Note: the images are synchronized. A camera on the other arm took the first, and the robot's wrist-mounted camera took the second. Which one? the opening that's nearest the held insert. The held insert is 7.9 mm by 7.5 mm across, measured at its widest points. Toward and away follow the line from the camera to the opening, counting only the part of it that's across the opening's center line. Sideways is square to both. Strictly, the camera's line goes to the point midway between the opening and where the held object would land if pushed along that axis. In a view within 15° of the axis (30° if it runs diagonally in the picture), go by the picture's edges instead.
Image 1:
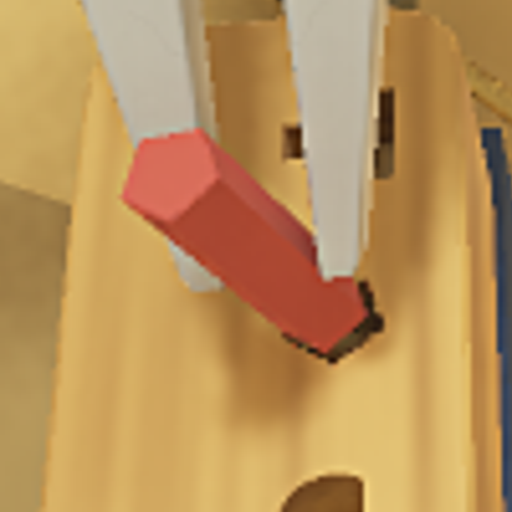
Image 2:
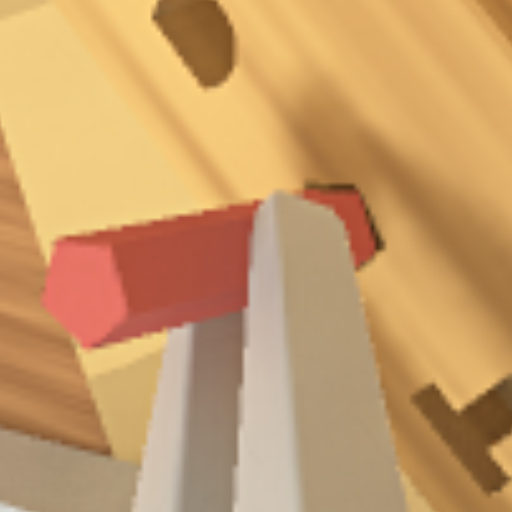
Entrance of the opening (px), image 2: (337, 228)
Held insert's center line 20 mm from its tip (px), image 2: (181, 269)
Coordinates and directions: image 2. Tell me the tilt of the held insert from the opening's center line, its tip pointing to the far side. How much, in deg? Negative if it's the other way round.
10
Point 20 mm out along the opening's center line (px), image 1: (288, 194)
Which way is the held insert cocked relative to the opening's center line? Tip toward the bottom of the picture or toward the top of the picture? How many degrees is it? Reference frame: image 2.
10 degrees down
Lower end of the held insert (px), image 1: (325, 310)
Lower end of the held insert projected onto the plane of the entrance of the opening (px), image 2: (343, 227)
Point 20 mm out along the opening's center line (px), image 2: (177, 326)
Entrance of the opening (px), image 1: (334, 318)
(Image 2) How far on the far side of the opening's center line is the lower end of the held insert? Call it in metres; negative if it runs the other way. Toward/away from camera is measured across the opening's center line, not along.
-0.0006
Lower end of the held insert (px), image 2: (335, 232)
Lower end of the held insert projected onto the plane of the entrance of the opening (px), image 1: (327, 316)
